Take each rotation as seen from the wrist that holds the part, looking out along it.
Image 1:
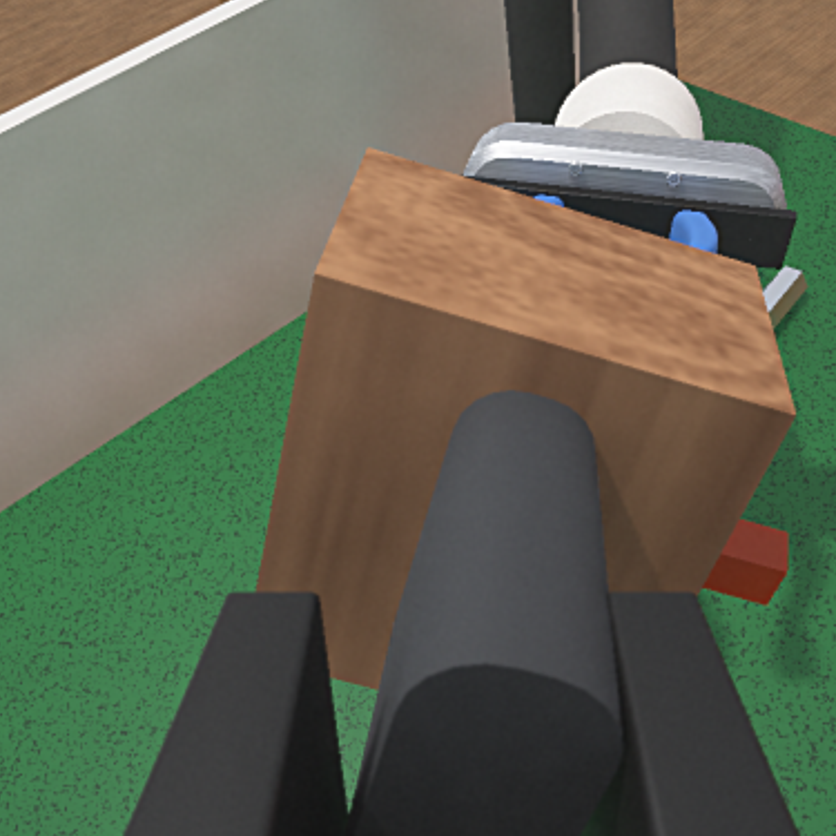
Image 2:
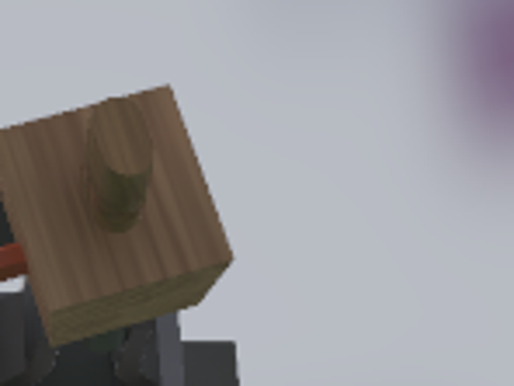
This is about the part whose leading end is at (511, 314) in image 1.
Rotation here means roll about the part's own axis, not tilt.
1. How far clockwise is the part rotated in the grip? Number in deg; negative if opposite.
15
